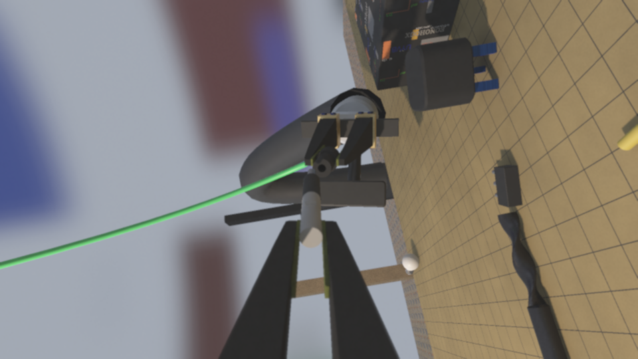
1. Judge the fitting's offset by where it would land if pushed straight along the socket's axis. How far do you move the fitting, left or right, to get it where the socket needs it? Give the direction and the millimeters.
4.6 mm right
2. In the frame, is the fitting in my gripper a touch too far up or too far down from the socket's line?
down
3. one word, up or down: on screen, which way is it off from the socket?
down
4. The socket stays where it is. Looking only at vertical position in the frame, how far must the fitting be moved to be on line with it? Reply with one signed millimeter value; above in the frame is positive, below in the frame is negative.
+0.9 mm
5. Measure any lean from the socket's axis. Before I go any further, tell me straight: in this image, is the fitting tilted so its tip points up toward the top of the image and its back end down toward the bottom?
Yes
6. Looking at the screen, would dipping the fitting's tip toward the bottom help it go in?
Yes
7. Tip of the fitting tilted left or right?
Left
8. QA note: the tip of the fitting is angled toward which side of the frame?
Left
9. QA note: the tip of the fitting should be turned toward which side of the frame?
Right
